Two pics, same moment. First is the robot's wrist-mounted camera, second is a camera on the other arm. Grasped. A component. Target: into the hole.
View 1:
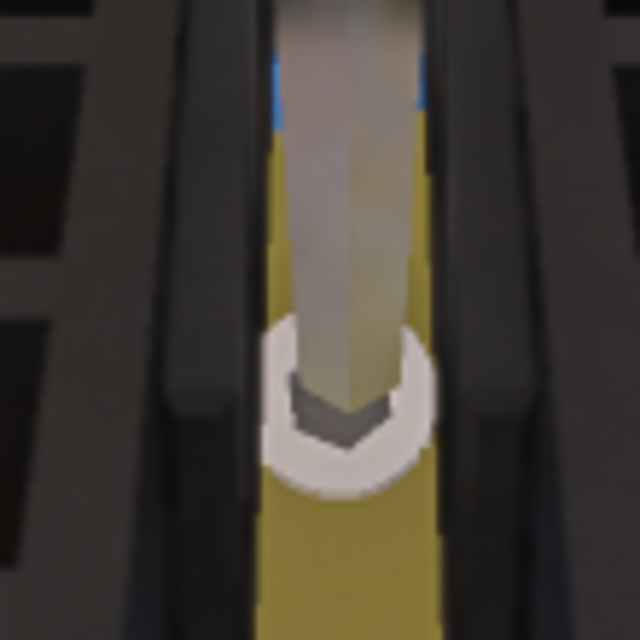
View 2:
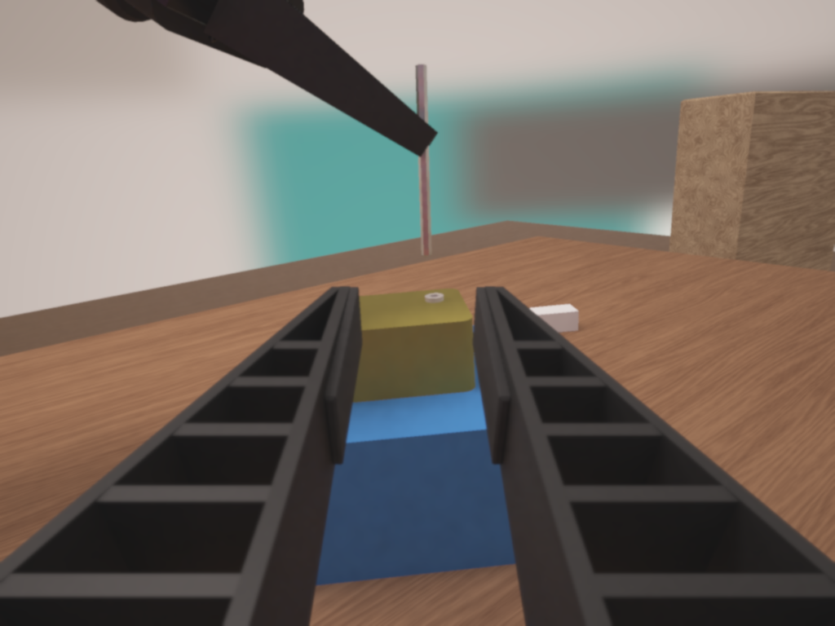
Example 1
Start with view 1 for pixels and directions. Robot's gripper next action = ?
Tilt the component's upper end 2° down in the image, pivoting on its bottom. Twist it 8° counterclockwise, as seen from its upper end. Shift the component 2.3 mm up in the image. Then slide it straight in.
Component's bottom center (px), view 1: (350, 357)
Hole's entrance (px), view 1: (339, 395)
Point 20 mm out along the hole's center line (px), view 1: (338, 305)
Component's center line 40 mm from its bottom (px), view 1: (349, 49)
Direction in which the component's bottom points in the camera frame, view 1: [0.00, 0.38, 0.92]
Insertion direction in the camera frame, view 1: [0.00, 0.35, 0.94]
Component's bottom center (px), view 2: (426, 255)
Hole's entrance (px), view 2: (434, 295)
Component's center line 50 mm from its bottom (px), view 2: (423, 145)
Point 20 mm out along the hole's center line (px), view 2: (431, 255)
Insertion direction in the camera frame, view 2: [0.07, 0.95, 0.31]
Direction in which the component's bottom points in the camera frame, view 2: [0.04, 0.95, 0.31]
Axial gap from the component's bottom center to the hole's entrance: 20.4 mm
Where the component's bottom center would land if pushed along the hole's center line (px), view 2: (429, 296)
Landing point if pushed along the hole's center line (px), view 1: (349, 444)
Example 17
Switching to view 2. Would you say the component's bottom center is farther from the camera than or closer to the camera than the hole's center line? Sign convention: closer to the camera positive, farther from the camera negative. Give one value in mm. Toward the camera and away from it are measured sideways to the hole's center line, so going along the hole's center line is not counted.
0.3
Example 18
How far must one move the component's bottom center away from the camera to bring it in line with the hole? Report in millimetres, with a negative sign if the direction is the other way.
0.3
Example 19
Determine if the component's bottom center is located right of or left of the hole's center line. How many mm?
Left, 2.3 mm
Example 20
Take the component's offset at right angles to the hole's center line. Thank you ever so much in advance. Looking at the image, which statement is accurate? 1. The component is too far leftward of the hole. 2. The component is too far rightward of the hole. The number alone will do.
1
